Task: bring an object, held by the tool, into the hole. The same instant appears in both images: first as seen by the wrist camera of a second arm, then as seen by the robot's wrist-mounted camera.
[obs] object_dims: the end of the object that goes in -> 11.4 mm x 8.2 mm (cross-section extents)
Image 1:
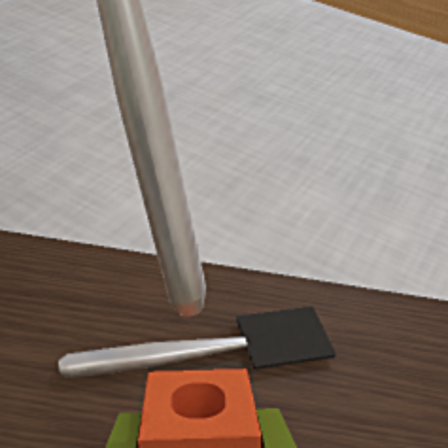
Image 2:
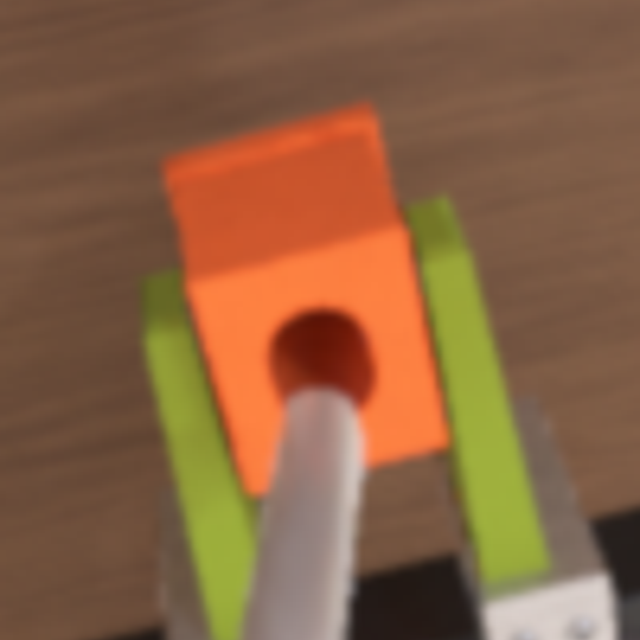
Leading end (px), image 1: (191,309)
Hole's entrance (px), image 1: (198,399)
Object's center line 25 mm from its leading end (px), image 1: (163,191)
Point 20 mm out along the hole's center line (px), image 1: (195,321)
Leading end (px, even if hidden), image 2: (324,417)
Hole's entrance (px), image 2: (322,368)
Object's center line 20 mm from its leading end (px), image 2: (309,517)
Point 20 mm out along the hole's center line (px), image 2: (340,444)
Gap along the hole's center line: 21.0 mm
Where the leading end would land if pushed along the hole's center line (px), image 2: (307,339)
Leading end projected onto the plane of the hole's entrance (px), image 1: (194,390)
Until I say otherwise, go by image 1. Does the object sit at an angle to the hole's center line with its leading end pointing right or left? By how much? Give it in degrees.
Right, 10 degrees
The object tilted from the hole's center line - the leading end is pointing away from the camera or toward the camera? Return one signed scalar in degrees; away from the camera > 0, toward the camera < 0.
0
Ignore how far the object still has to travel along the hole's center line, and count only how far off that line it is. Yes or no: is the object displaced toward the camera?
No
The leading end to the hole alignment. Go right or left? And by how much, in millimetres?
Right, 0.9 mm
